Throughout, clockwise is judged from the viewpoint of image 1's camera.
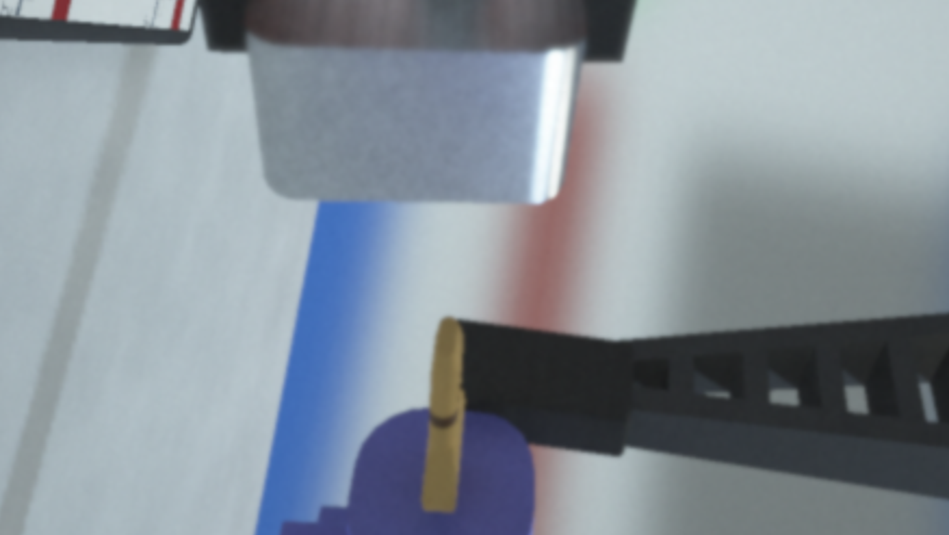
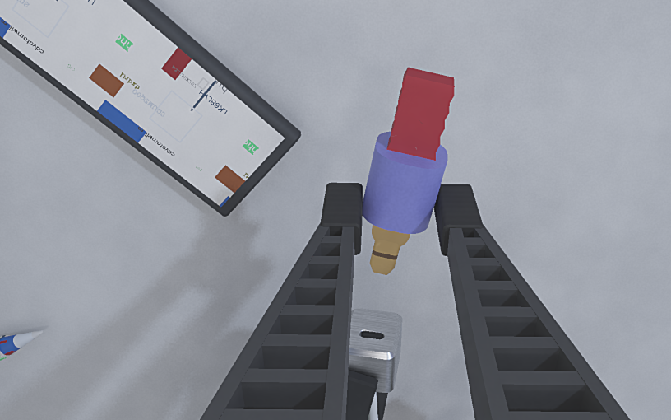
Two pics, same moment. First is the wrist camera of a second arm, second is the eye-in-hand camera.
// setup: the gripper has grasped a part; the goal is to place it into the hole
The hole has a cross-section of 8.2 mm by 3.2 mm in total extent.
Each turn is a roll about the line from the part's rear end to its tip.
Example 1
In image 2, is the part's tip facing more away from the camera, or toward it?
Away
